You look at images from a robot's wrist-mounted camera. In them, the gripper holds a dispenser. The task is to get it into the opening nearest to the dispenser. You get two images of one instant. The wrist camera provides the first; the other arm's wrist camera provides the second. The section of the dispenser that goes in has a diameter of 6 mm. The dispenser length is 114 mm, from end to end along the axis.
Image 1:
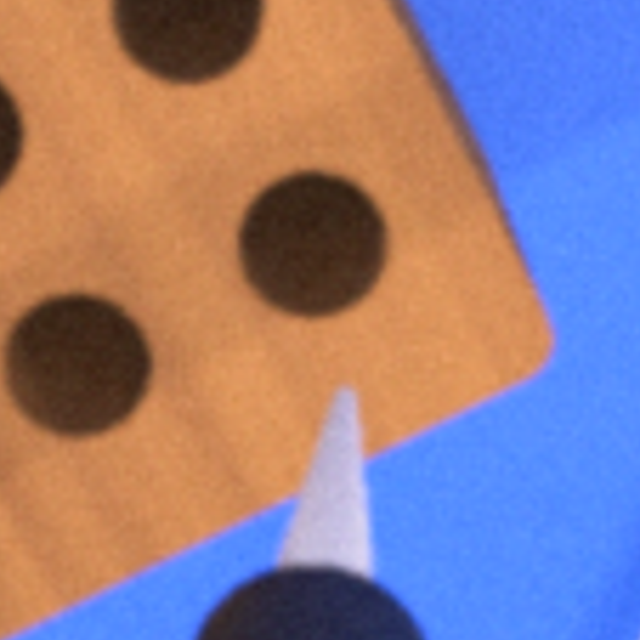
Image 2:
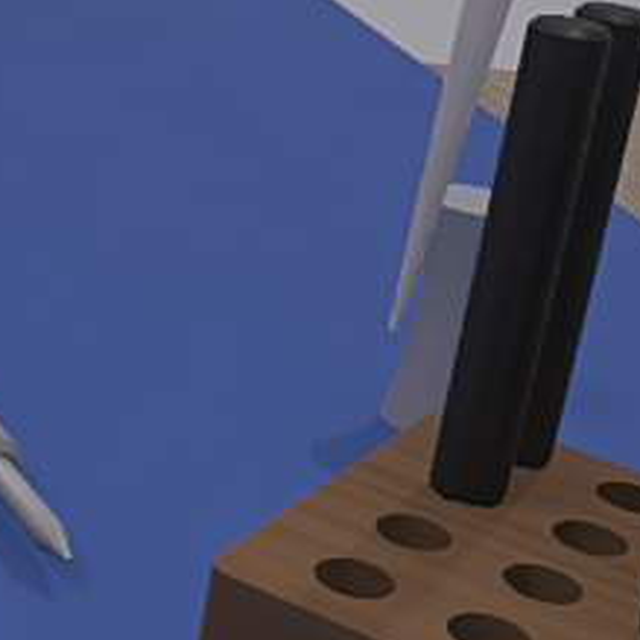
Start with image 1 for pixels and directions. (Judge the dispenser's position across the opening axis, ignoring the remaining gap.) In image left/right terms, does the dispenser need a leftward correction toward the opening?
Yes

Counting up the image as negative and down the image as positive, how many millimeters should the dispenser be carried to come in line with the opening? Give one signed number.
-1.1 mm

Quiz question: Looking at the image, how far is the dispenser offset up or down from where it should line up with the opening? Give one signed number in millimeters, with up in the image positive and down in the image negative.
-1.1 mm

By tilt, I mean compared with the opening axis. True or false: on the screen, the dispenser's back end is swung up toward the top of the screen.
True

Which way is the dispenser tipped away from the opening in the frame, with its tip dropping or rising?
dropping

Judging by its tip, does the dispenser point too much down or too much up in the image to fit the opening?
down

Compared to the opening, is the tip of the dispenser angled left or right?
Right.

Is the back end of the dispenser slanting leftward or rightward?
It slants leftward.
